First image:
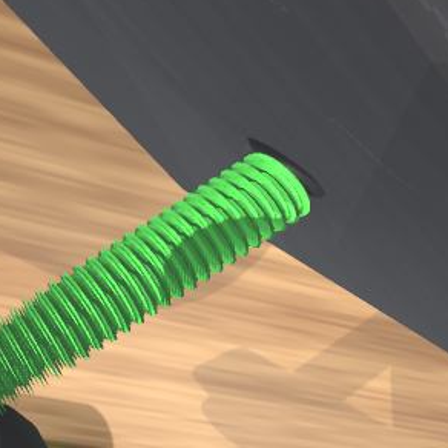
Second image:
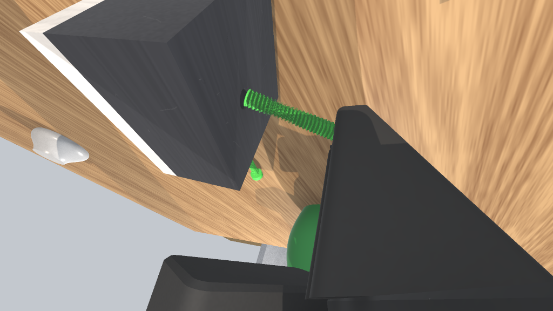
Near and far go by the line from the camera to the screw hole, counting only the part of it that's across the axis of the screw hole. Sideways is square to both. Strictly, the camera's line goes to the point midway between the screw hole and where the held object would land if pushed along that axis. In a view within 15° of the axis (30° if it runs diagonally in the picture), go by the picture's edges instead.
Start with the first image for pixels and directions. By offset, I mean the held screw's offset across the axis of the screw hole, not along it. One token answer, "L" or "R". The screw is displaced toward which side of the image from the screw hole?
R
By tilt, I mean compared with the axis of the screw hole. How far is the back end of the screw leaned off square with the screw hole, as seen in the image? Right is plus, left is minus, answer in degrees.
-12°
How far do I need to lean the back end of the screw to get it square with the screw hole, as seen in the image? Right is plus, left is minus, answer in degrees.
12°
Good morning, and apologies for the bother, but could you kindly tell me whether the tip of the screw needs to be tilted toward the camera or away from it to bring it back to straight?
Toward
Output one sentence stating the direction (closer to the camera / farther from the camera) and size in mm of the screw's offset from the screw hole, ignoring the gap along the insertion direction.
The screw is 1 mm farther from the camera.
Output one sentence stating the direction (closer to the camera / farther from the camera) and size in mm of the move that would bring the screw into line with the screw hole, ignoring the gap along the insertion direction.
Move it 1 mm closer to the camera.
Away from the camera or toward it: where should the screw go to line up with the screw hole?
Toward it
